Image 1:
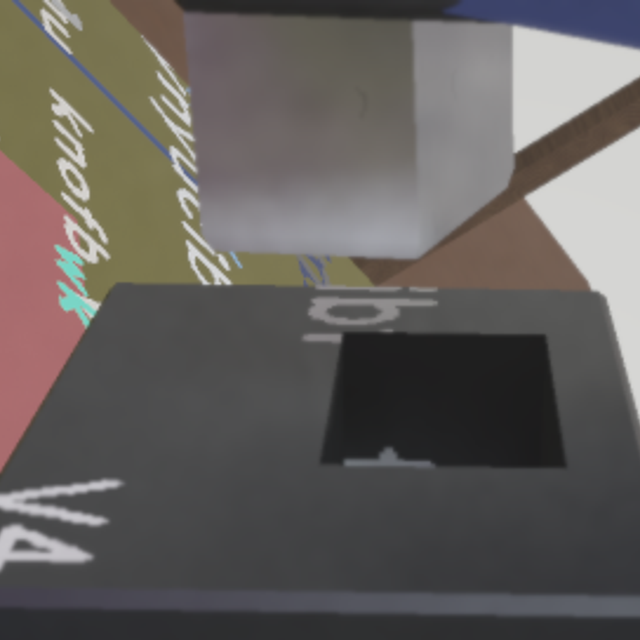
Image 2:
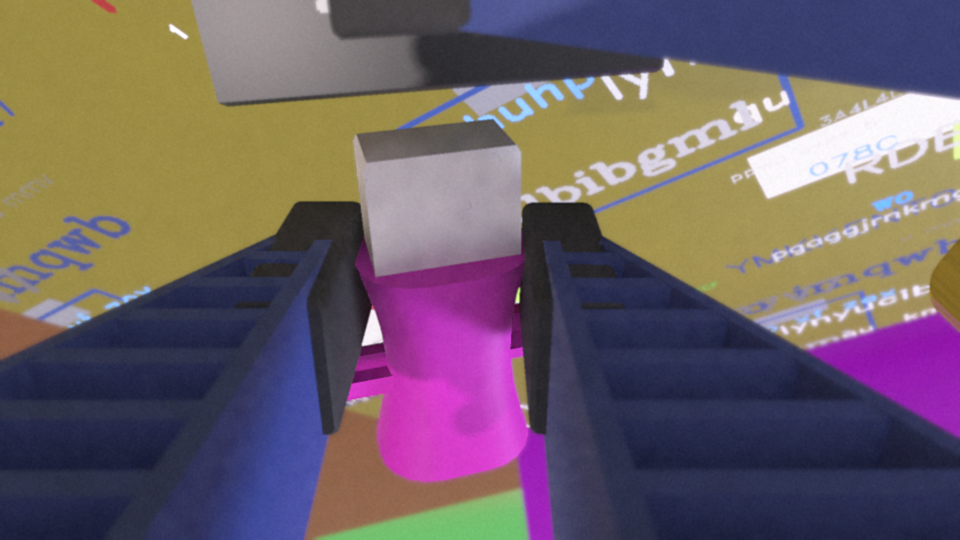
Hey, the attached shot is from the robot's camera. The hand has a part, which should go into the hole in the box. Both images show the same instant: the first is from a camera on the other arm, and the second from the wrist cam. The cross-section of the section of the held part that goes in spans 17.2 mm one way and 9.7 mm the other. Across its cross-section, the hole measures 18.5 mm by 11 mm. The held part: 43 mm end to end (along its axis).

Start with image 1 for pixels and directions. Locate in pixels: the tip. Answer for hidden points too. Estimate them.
(370, 216)

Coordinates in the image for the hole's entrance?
(443, 393)

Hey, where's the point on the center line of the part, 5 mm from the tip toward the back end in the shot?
(366, 106)

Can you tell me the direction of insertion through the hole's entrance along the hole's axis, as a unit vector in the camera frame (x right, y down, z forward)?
[-0.02, 0.88, 0.47]

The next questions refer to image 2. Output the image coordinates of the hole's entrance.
(424, 68)

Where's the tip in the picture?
(434, 139)

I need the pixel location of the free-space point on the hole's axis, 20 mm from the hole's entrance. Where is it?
(446, 244)

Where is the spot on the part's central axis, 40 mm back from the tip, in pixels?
(451, 411)

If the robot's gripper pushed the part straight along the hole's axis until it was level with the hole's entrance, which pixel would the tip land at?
(425, 61)

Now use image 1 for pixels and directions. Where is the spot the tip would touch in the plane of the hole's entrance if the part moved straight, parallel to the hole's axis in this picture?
(371, 390)

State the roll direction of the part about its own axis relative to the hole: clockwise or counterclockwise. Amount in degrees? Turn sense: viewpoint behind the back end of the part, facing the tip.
Clockwise, 15°

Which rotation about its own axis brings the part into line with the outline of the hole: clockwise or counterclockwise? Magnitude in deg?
Counterclockwise, 15°

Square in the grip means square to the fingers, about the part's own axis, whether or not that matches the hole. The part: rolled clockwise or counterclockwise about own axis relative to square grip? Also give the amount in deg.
Clockwise, 15°

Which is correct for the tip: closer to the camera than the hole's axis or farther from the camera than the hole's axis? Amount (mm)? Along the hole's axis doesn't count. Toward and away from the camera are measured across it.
Farther, 0.3 mm

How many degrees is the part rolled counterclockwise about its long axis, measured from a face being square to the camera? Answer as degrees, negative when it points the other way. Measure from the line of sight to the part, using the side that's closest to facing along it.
-18

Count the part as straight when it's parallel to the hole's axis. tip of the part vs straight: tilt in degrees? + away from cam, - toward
-3°

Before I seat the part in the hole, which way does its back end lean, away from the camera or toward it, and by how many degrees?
Away from the camera, by 3 degrees.

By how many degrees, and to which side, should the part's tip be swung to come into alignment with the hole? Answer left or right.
2 degrees, left

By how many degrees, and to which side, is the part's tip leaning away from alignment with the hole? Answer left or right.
2 degrees, right

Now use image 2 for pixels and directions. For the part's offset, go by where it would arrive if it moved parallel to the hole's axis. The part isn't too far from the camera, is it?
Yes, it is.

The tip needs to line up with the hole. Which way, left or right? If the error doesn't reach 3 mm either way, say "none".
none
